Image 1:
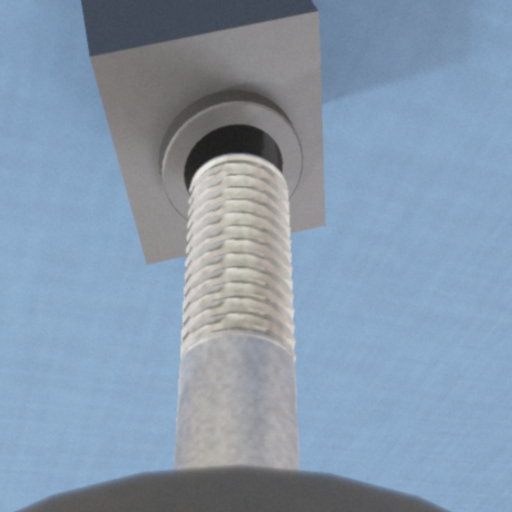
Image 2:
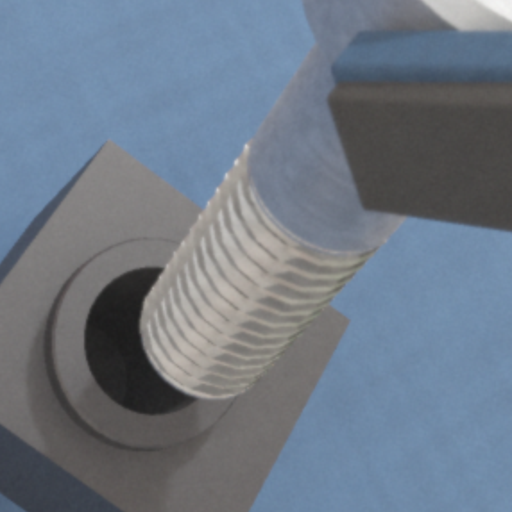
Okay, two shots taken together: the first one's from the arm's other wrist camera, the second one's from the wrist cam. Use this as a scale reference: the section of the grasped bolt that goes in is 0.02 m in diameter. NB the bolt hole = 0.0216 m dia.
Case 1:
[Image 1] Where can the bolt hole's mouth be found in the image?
(233, 172)
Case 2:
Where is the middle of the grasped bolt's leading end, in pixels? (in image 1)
(239, 190)
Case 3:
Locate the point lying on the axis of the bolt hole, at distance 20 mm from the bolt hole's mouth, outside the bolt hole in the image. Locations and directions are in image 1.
(253, 226)
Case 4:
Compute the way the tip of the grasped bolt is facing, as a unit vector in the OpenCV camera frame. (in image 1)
[-0.01, -0.85, 0.52]
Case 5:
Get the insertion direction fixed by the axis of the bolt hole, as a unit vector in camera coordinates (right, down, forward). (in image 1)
[-0.21, -0.73, 0.64]
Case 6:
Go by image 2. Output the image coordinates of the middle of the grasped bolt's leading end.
(205, 334)
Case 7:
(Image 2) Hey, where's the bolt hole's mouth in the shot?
(155, 339)
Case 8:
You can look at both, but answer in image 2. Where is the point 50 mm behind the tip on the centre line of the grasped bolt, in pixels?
(354, 142)
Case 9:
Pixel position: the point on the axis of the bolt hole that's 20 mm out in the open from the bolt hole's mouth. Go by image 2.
(201, 316)
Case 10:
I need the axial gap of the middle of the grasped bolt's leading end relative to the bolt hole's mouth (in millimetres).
12 mm
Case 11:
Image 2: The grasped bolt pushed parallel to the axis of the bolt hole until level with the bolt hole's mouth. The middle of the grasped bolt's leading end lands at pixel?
(176, 347)
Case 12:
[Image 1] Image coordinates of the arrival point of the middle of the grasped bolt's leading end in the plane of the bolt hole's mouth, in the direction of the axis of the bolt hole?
(227, 158)
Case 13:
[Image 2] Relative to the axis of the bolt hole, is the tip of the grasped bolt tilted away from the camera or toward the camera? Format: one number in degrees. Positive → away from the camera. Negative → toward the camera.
-6
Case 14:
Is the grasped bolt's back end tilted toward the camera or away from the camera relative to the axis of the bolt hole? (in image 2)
Away
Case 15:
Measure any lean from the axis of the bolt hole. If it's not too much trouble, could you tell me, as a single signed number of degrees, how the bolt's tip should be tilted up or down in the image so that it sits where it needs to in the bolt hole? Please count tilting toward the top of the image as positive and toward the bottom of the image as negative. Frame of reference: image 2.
+14°
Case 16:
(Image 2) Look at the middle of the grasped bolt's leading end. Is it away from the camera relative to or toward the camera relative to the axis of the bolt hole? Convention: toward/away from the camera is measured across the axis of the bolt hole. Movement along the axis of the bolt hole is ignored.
Away
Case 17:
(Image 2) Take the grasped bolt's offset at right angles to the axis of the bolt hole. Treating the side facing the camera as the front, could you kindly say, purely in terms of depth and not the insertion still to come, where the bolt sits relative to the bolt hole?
Behind it
